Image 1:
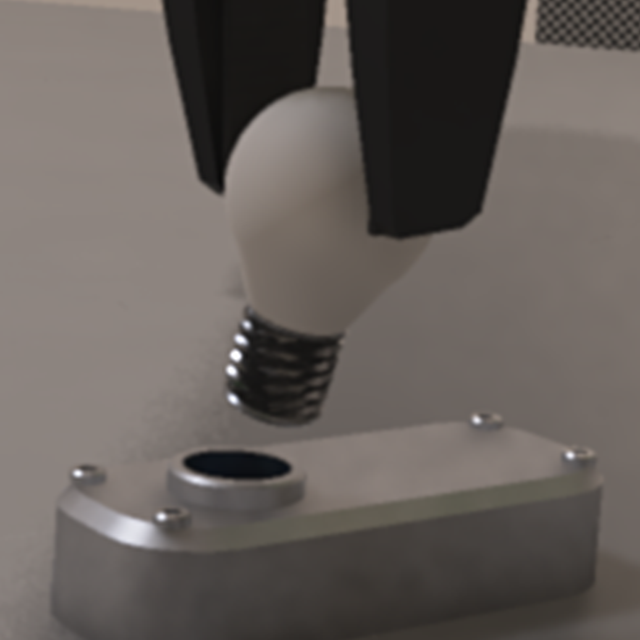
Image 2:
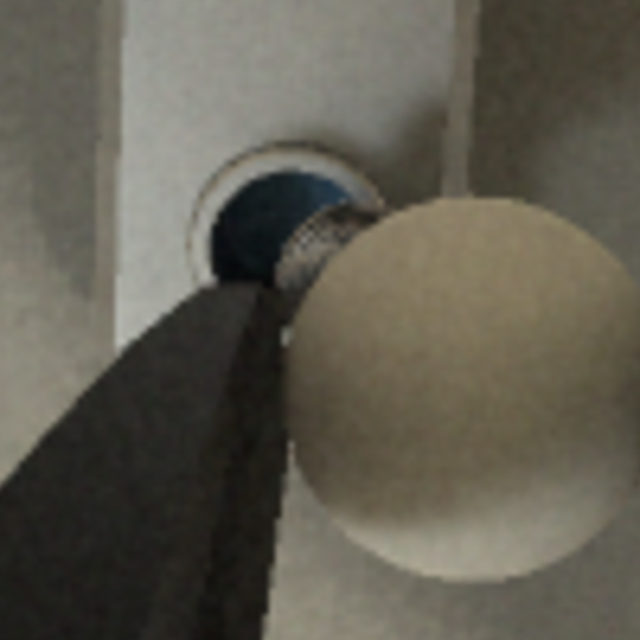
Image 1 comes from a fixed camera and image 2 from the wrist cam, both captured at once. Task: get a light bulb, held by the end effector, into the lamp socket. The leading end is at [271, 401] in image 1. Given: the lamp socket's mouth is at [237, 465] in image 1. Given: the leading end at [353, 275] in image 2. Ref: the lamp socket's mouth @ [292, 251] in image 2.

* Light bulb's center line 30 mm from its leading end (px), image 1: [341, 163]
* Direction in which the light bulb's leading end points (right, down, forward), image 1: [-0.25, 0.91, 0.33]
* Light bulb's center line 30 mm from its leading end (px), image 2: [496, 406]
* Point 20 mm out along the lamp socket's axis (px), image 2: [278, 330]
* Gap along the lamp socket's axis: 8.6 mm
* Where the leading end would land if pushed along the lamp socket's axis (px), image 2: [355, 244]
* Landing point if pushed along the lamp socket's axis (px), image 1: [267, 475]
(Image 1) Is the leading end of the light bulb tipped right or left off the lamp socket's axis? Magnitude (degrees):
Left, 11.2°
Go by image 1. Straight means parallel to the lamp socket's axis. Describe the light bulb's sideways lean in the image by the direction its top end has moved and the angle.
Right, 11.2°
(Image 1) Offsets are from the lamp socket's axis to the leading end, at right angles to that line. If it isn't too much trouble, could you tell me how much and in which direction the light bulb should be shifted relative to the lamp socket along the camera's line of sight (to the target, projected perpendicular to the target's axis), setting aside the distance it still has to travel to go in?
3.4 mm away from the camera
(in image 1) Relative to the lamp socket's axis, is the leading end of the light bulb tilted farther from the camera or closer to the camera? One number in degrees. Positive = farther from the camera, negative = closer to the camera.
+13.4
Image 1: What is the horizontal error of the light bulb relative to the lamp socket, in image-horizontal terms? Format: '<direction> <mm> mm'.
right 3.5 mm
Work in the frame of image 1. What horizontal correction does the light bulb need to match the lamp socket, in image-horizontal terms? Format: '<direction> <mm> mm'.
left 3.5 mm
